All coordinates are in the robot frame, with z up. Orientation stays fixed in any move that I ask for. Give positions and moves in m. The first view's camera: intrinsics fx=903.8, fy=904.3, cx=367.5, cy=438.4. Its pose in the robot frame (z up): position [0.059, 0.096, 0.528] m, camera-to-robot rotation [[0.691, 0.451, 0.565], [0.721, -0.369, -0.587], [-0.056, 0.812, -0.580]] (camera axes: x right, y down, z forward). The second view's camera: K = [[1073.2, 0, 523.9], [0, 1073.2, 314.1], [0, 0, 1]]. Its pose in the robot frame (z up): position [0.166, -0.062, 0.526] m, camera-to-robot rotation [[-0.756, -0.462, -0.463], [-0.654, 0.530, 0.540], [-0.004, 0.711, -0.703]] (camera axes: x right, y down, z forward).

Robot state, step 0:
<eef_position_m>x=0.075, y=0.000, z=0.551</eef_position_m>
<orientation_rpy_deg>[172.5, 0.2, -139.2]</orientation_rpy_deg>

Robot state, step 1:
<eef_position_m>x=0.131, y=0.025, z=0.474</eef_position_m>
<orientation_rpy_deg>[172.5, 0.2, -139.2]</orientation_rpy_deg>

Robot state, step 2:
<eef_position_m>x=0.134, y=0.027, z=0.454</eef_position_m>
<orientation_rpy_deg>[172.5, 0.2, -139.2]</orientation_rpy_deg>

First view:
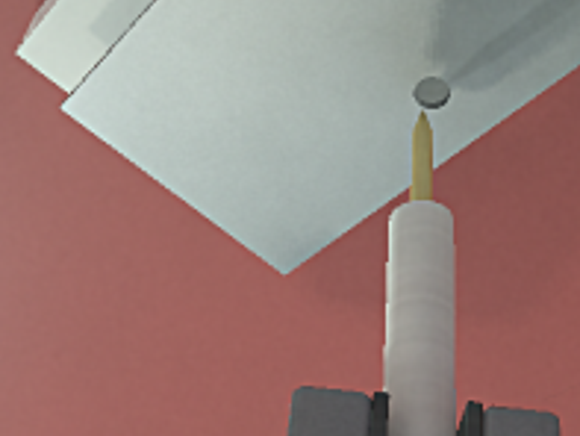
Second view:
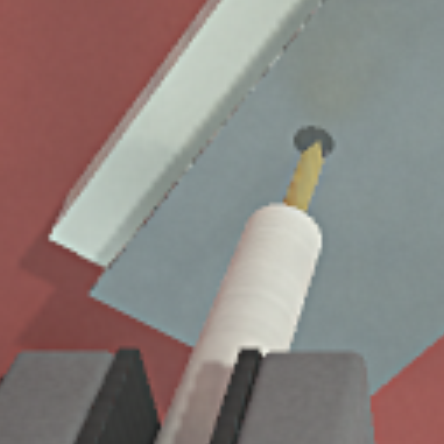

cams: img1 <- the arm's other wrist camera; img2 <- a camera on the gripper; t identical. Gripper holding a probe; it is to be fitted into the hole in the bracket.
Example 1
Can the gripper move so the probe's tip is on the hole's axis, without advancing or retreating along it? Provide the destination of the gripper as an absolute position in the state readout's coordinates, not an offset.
x=0.134, y=0.029, z=0.454
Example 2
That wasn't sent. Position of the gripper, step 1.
x=0.131, y=0.025, z=0.474
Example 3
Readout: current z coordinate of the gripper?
0.454
